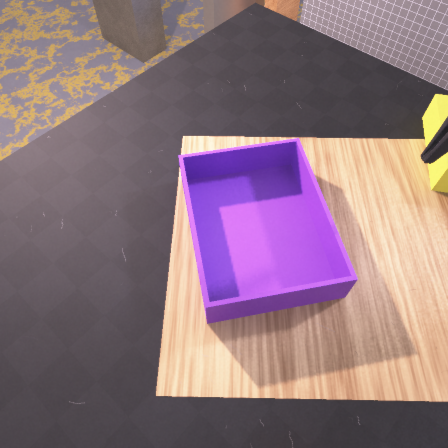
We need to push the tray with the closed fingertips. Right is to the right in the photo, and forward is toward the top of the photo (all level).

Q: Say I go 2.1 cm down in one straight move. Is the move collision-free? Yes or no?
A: Yes
